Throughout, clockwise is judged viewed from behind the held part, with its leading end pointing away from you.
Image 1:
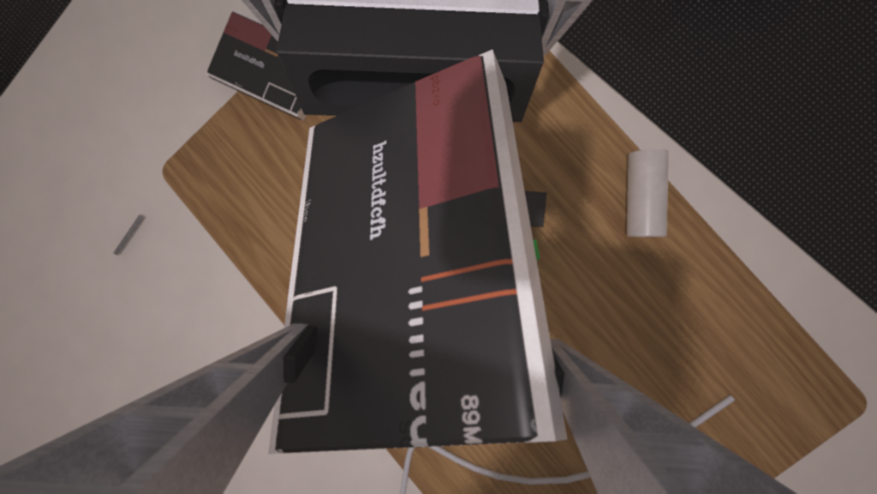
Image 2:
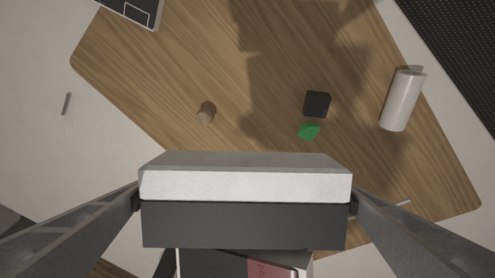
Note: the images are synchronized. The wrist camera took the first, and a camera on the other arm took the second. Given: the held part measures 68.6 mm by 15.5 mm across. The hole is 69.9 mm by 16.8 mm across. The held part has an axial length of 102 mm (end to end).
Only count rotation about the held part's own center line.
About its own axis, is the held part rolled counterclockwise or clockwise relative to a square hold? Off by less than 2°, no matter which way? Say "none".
Counterclockwise
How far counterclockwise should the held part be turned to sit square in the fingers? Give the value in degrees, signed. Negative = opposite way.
-28
